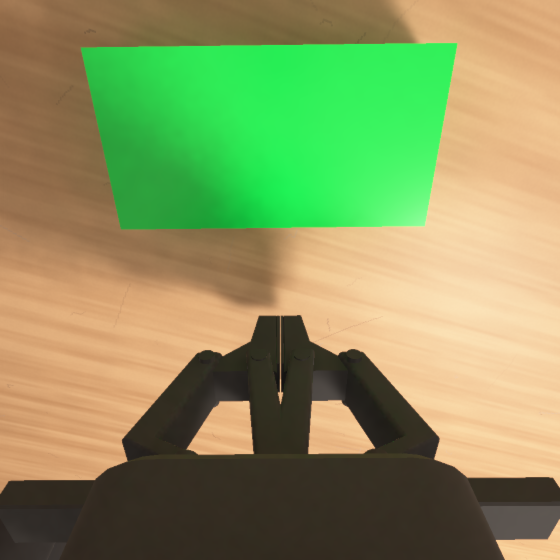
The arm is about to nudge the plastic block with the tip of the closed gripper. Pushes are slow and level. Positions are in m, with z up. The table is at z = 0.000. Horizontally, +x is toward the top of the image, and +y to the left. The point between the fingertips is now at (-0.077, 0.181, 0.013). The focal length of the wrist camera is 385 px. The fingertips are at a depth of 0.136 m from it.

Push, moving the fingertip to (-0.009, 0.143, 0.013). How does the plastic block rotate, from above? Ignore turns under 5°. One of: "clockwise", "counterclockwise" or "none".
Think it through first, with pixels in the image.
The push goes from (280, 329) to (420, 122).
In the image, it goes mostly up.
The center of mass is at (271, 138).
The push's line passes right of the center of mass.
Pushing up, right of the center of mass, turns it counterclockwise.
Answer: counterclockwise
